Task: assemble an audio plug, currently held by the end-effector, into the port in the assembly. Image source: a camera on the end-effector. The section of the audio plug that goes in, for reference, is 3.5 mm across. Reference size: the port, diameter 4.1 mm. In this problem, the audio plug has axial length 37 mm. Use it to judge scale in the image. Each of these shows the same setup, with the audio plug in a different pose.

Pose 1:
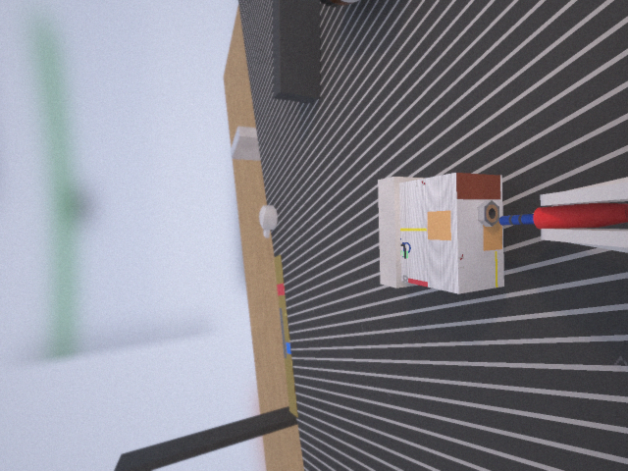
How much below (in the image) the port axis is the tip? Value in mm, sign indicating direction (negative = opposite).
+2.9
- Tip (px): (501, 220)
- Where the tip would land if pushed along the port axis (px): (493, 221)
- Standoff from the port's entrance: 2.8 mm

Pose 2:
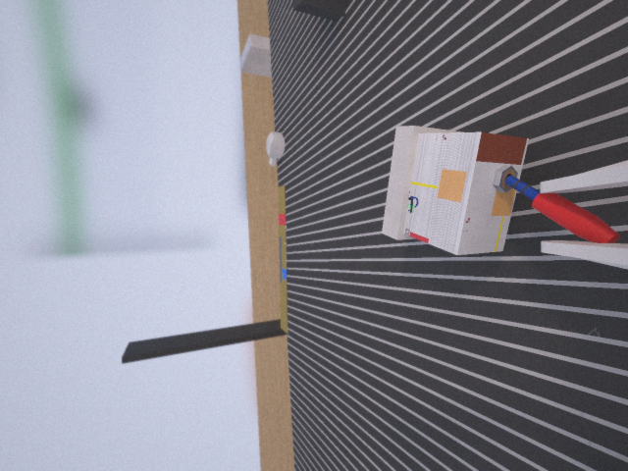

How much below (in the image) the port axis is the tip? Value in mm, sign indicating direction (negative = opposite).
-0.1
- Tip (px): (508, 179)
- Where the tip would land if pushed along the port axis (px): (506, 178)
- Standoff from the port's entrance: 0.6 mm

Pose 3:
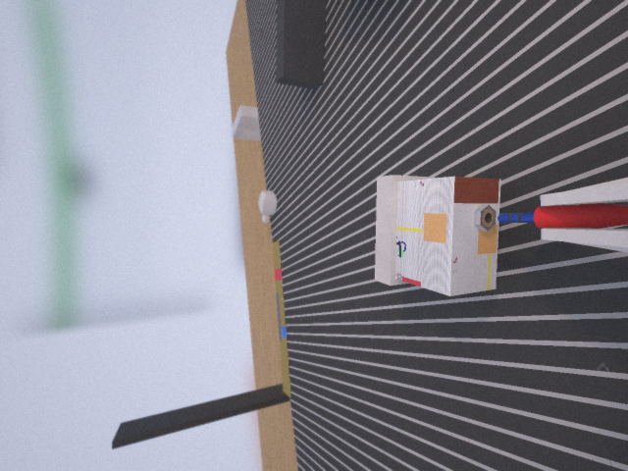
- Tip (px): (499, 218)
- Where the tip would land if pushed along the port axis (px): (490, 218)
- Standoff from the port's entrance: 3.8 mm
